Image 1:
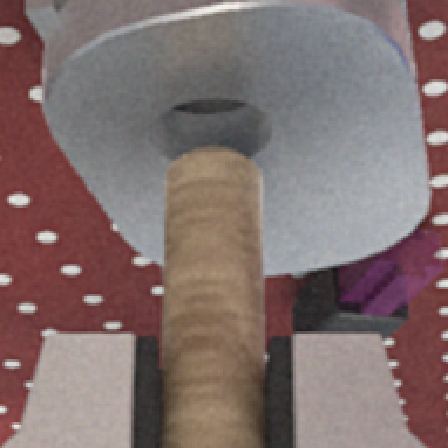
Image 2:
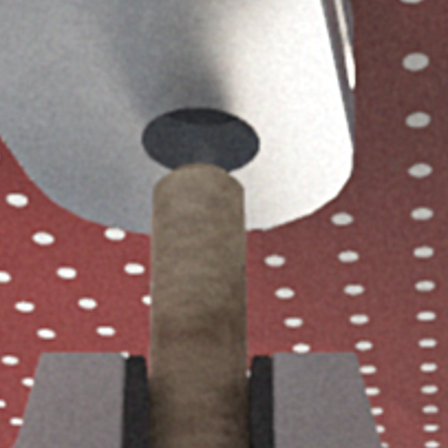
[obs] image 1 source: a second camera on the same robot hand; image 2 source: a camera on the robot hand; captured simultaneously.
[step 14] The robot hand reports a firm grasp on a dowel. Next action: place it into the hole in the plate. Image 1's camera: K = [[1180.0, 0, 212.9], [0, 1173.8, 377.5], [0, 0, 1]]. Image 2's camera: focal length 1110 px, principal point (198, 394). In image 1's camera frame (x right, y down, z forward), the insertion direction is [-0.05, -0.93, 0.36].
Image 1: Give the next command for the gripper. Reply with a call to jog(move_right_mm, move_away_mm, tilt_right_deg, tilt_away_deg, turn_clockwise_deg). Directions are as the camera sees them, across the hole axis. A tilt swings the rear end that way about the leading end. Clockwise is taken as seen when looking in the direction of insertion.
jog(-0.1, 0.9, 3, 0, 0)
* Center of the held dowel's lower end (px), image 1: (213, 164)
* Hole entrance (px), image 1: (211, 134)
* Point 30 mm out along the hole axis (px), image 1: (223, 384)
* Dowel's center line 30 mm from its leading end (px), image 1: (213, 422)
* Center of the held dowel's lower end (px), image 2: (198, 181)
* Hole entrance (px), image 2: (200, 143)
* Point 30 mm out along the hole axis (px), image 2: (188, 386)
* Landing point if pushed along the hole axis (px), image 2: (200, 147)
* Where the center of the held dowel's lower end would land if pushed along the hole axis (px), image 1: (211, 129)
